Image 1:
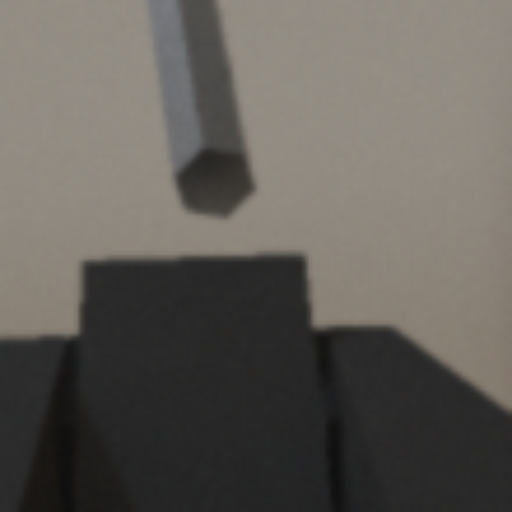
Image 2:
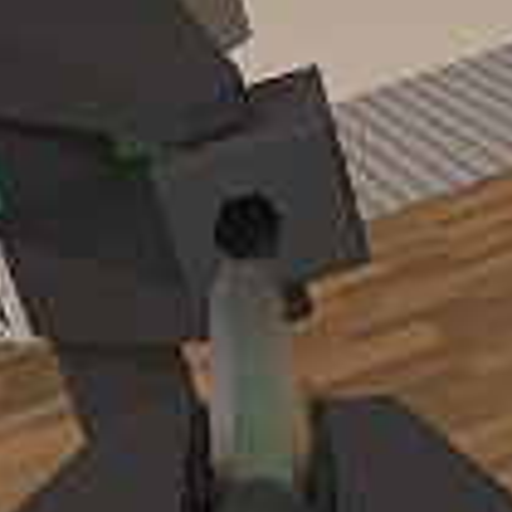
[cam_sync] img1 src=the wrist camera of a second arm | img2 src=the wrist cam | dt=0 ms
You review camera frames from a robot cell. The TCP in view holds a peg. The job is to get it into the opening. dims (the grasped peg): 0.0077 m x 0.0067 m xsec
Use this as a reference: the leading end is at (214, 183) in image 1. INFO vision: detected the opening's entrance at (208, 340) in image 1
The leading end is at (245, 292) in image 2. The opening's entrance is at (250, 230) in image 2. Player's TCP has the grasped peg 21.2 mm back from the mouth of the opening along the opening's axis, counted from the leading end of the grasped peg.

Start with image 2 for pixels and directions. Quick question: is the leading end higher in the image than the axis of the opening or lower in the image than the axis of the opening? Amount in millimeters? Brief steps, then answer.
Leading end at (245, 292), opening at (250, 230)
Gap along the axis ≈ 21.2 mm
Pushed straight in, it lands at (243, 242)
Its miss has a component of 12.5 px down in the image
Scale that way ≈ 8.49 px/mm
Offset = 12.5 / 8.49 = 1.5 mm
Answer: 1.5 mm lower
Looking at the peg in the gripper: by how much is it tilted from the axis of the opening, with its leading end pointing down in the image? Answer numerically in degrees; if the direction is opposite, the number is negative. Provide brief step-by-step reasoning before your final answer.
Leading end at (245, 292)
50 mm back along its center line: (255, 412)
If it were straight, that would be at (249, 452)
The difference has a component of 39.3 px up in the image
At about 11.07 px/mm, that's 39.3 / 11.07 = 3.6 mm
Its rear end leans asin(3.6 / 50) = 4° that way, so its leading end points down in the image
Answer: +4
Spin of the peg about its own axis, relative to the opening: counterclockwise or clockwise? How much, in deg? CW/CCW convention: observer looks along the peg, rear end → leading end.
15 degrees clockwise
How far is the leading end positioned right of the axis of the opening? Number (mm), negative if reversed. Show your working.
Leading end at (245, 292), opening at (250, 230)
Gap along the axis ≈ 21.2 mm
Pushed straight in, it lands at (243, 242)
Its miss has a component of 6.5 px left
Scale that way ≈ 8.59 px/mm
Offset = 6.5 / 8.59 = 0.8 mm
Answer: -0.8
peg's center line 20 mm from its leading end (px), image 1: (195, 73)
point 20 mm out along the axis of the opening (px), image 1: (202, 202)
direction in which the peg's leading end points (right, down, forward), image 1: [0.12, 0.67, -0.73]
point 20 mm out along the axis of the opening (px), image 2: (251, 276)
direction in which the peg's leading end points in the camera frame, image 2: [-0.06, -0.37, 0.93]
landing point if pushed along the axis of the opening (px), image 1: (222, 329)
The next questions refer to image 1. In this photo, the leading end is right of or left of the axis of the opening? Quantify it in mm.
1.2 mm right
